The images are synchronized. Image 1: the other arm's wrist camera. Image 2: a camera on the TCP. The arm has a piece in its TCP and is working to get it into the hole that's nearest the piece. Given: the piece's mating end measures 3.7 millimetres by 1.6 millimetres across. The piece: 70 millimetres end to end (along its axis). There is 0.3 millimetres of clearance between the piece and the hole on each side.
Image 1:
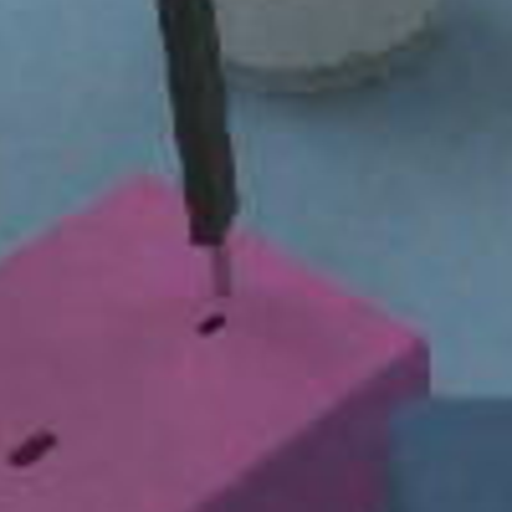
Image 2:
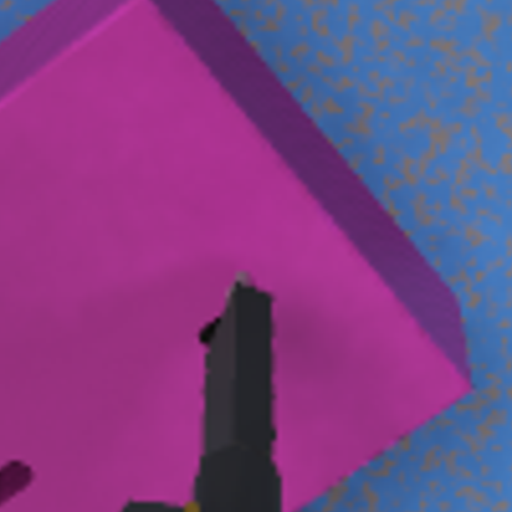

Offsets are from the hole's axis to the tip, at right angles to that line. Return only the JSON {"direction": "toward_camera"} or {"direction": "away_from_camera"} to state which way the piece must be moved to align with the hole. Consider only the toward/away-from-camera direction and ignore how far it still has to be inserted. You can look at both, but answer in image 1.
{"direction": "toward_camera"}
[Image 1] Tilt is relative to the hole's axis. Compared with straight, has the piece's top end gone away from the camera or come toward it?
Away
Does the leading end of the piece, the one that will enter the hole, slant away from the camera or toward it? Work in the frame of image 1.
toward
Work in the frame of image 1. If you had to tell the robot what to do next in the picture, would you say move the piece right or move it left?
I'd say move it left.
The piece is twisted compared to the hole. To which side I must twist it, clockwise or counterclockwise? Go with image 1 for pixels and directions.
Clockwise
